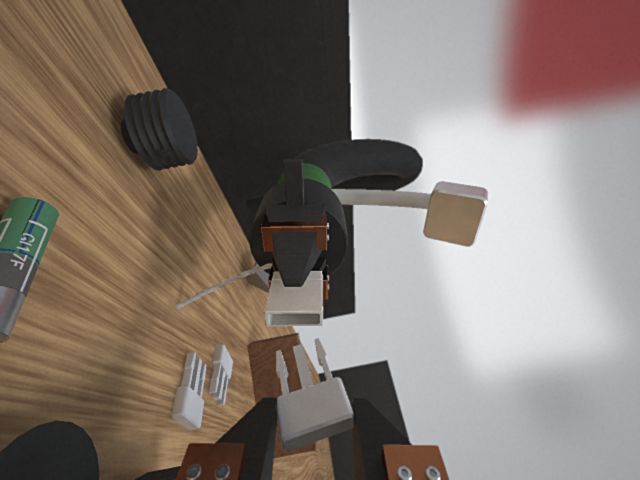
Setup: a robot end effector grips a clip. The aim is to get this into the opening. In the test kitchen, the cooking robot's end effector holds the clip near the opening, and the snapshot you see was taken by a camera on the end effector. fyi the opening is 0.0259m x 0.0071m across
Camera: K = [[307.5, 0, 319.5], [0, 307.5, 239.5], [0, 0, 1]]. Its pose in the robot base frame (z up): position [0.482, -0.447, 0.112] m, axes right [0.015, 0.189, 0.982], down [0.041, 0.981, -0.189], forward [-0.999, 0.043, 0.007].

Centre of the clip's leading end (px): (298, 348)
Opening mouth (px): (293, 319)
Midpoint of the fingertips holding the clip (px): (314, 404)
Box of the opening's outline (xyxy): [266, 313, 320, 325]
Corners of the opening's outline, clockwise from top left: (266, 313), (320, 313), (320, 324), (268, 325)
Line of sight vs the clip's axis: 45.1 degrees
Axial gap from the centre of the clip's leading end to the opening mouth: 5.5 mm
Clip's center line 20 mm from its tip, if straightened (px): (295, 383)
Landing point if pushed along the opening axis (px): (299, 340)
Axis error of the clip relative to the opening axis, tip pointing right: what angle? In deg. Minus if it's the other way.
-13.4
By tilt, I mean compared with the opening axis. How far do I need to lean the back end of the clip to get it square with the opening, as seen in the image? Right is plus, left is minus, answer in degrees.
-13.4°
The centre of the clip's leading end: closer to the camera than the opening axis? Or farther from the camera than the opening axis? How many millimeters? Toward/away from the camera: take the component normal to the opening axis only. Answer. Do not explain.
13.8 mm farther
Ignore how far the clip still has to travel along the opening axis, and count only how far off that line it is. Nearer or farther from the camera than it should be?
farther
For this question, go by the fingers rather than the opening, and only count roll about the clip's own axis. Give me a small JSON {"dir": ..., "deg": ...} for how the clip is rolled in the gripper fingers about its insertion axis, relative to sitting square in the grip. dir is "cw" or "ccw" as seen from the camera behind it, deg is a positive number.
{"dir": "ccw", "deg": 10.9}
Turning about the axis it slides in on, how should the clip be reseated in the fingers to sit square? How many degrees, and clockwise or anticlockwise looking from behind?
10.9 degrees clockwise
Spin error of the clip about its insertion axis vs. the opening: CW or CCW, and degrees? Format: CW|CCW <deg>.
CCW 8.7
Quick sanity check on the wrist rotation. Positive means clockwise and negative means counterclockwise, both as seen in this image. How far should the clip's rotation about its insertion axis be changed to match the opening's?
8.7°
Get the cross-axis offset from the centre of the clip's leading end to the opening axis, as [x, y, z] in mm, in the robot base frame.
[5.9, -13.0, 0.1]
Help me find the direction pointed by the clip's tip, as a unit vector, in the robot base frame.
[-0.90, -0.41, -0.15]
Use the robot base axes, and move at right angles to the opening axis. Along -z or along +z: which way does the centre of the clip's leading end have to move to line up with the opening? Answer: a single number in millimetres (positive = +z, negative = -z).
0.1
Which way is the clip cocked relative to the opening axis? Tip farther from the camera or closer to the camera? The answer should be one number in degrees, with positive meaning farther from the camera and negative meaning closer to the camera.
3.4
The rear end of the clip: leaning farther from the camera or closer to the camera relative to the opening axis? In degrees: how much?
3.4 degrees closer
